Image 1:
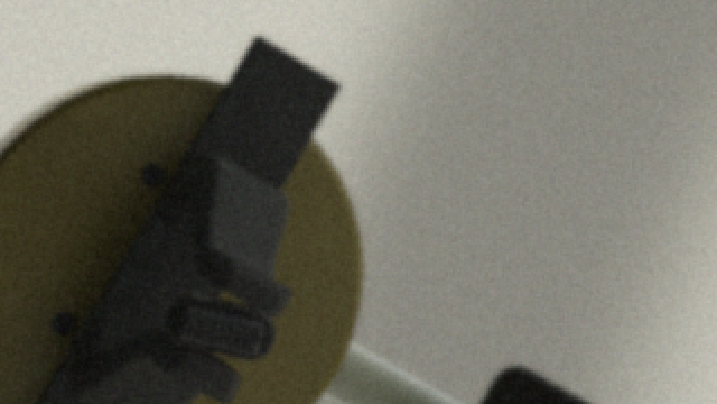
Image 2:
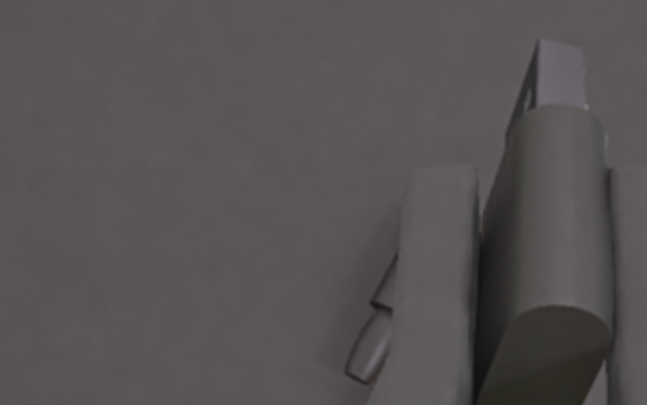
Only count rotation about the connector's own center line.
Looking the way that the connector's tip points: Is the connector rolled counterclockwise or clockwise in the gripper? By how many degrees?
Clockwise, 15 degrees
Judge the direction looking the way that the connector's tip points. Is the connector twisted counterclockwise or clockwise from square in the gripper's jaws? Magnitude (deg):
Clockwise, 15 degrees
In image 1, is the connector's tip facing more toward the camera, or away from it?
Toward
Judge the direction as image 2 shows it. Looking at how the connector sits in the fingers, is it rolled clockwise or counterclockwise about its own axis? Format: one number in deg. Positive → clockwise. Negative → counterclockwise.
15
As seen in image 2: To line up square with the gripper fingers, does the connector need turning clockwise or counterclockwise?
Counterclockwise
